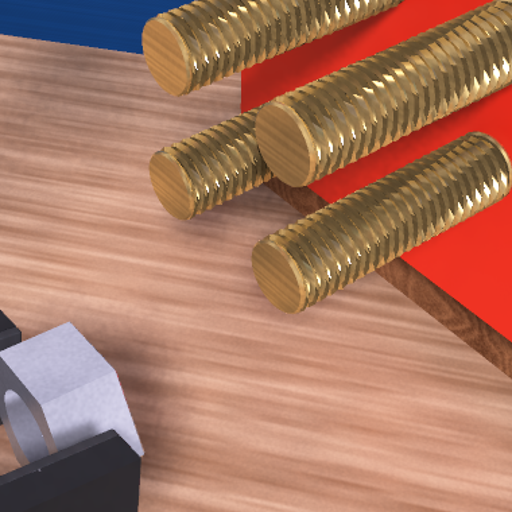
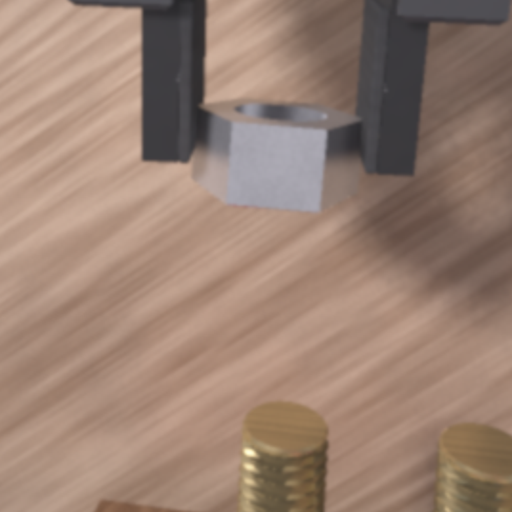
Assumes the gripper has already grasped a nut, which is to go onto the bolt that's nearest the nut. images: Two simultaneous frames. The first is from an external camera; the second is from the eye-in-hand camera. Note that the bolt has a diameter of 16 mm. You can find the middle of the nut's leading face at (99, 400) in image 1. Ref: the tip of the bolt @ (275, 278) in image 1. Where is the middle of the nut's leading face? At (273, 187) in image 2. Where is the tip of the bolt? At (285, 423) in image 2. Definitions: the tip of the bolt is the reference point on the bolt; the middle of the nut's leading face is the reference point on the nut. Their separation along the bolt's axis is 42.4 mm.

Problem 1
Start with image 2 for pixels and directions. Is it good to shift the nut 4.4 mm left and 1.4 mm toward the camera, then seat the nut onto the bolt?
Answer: Not yet. That move goes the wrong way. Tilt the nut's tail end 2.7° away from the camera, pivoting on its leading end. Move the nut 4.4 mm right and 1.4 mm toward the camera. Then push it straight on.
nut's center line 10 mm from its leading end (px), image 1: (47, 425)
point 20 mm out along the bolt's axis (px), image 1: (189, 324)
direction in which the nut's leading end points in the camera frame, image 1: [0.82, -0.37, 0.43]
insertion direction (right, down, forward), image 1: [0.80, -0.42, 0.42]
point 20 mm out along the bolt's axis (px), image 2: (291, 315)
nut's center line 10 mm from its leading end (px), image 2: (278, 132)
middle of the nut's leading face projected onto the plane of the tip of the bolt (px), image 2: (261, 417)
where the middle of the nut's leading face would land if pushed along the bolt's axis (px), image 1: (290, 296)
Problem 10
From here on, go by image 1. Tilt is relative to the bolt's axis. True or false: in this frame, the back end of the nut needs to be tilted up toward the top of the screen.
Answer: False
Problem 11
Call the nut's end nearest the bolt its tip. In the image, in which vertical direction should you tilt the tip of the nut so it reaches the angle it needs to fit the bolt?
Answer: Up
